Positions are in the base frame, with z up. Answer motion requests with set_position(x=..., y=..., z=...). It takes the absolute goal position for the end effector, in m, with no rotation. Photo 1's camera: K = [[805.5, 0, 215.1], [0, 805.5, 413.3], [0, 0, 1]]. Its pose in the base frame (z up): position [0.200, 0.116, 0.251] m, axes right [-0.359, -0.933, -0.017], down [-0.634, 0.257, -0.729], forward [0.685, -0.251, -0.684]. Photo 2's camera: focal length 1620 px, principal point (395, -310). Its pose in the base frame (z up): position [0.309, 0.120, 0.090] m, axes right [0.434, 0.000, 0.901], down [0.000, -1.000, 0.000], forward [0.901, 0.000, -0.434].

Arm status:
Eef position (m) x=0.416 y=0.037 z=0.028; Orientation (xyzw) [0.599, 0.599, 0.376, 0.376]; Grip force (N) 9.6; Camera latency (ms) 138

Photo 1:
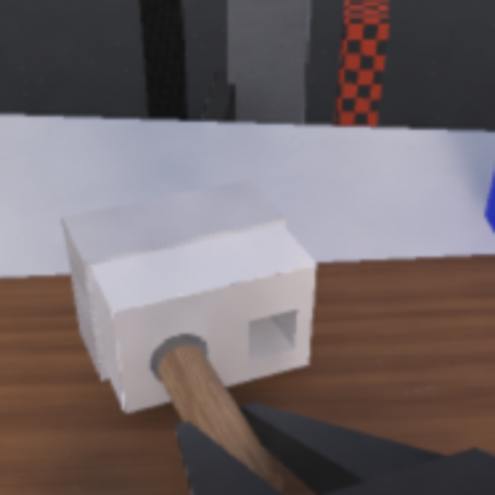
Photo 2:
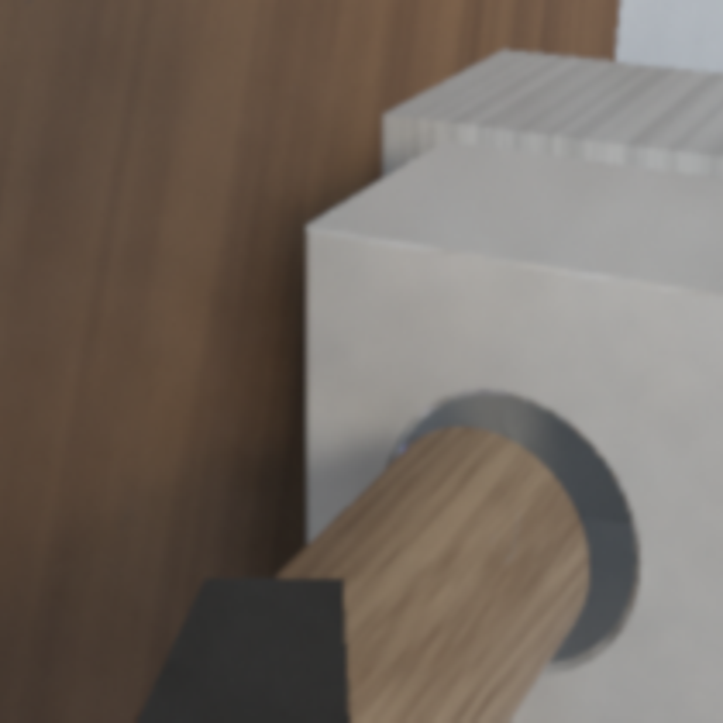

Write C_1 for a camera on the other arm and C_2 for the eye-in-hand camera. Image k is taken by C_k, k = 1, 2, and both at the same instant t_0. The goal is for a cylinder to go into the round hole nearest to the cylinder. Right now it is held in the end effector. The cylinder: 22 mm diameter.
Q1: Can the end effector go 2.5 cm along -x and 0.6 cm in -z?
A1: set_position(x=0.391, y=0.037, z=0.022)
